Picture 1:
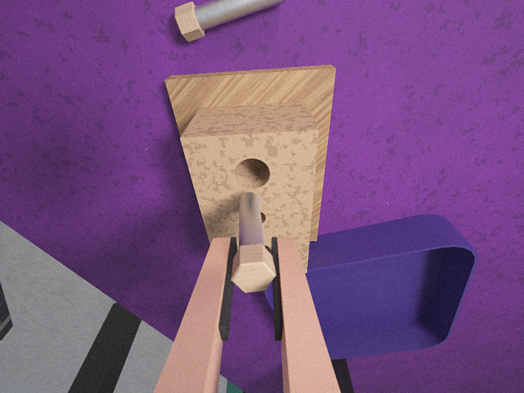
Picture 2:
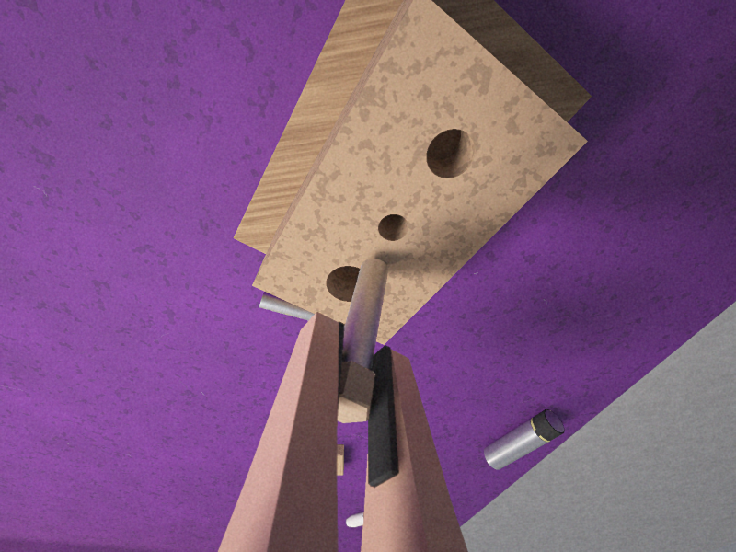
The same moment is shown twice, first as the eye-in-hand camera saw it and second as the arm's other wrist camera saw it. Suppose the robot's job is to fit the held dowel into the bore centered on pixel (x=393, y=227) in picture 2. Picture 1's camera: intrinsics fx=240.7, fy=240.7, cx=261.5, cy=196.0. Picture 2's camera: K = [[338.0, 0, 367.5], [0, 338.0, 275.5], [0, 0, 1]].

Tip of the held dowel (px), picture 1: (249, 200)
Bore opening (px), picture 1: (256, 218)
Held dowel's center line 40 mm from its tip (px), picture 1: (252, 260)
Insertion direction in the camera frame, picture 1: [0.00, -0.60, 0.80]
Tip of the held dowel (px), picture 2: (374, 269)
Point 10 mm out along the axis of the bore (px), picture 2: (395, 245)
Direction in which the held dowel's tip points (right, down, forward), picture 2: [0.16, -0.66, 0.73]
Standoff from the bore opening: 3.4 mm
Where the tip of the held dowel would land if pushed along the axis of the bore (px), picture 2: (374, 263)
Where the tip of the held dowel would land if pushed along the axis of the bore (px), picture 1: (249, 196)
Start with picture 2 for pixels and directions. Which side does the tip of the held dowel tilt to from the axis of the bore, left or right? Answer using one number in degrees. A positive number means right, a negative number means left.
9
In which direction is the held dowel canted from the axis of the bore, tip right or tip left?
Right
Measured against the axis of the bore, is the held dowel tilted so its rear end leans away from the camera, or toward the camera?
Away
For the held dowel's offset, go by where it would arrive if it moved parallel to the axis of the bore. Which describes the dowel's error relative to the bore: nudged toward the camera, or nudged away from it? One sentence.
It's nudged away from the camera.
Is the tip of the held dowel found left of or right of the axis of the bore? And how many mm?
Left, 6.7 mm
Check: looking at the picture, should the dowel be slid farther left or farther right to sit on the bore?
Farther right
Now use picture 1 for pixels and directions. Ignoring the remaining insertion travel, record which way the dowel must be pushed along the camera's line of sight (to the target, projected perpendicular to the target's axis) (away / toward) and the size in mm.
Away, 13.8 mm
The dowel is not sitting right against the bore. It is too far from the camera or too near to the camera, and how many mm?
Too near to the camera, by 13.8 mm.
